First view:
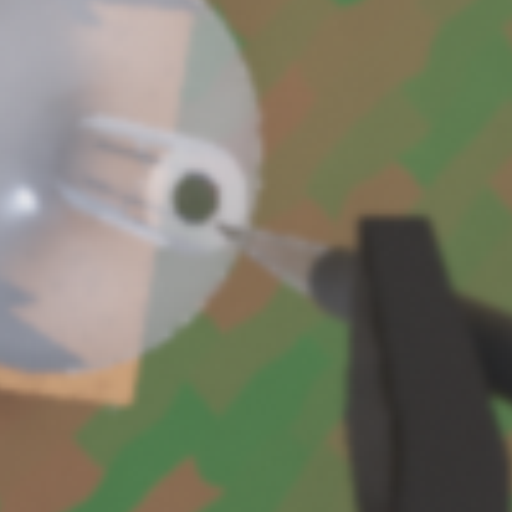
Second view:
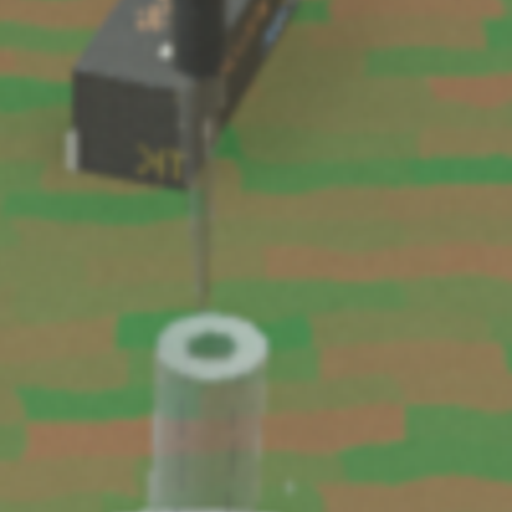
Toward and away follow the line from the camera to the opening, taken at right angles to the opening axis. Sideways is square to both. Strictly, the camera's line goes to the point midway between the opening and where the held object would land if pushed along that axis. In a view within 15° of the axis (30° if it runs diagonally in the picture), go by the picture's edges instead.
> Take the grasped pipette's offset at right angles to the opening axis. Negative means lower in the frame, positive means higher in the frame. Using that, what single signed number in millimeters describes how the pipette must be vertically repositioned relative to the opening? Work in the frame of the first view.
+2.2 mm
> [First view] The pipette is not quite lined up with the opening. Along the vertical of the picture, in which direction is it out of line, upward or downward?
Downward
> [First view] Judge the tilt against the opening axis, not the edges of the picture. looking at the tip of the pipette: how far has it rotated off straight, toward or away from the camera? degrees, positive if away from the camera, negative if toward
+3°
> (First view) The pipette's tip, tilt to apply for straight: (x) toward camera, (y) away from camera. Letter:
x
